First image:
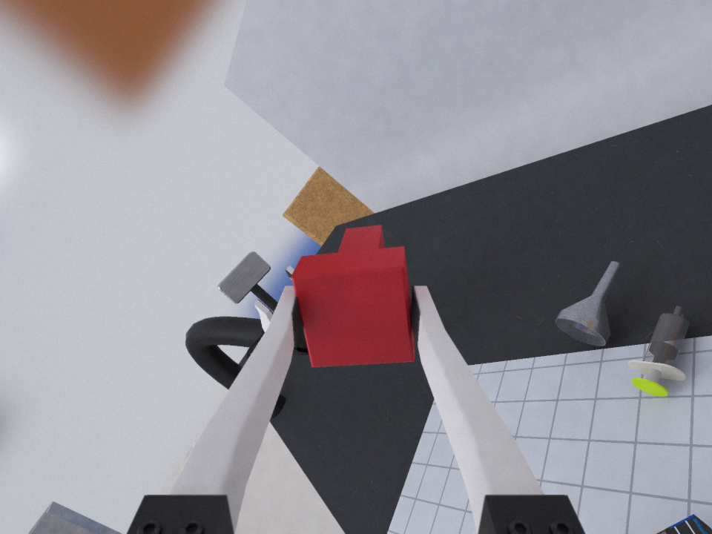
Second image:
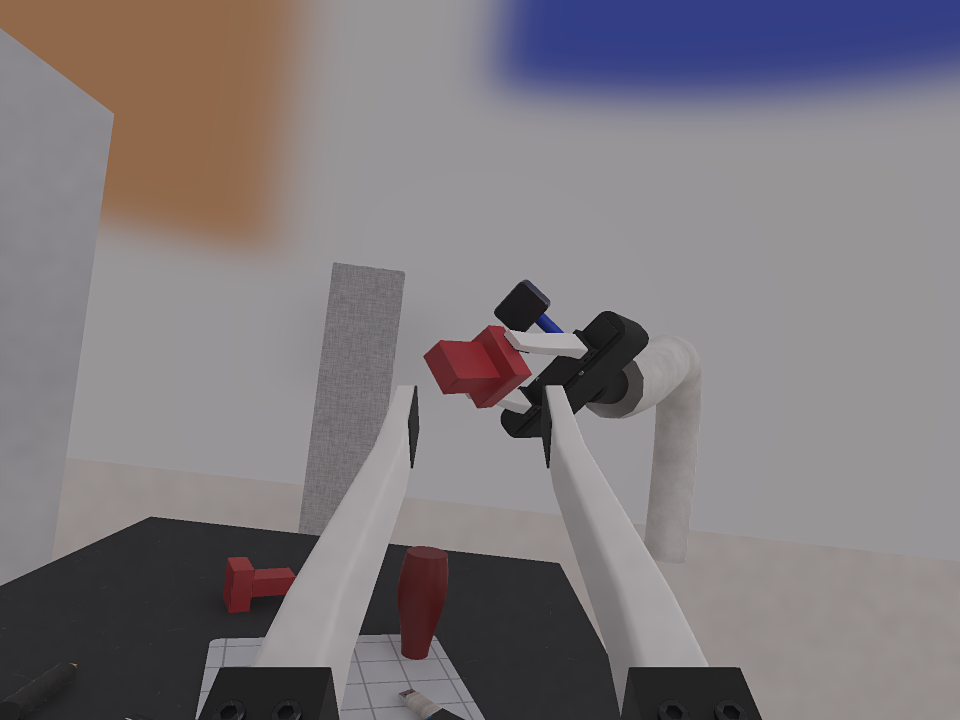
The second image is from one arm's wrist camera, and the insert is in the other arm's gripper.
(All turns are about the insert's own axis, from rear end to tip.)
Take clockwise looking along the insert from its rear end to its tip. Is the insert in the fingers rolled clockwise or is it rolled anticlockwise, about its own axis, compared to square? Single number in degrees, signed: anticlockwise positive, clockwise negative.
+8
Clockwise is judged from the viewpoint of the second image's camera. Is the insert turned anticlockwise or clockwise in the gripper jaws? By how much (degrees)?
8° clockwise
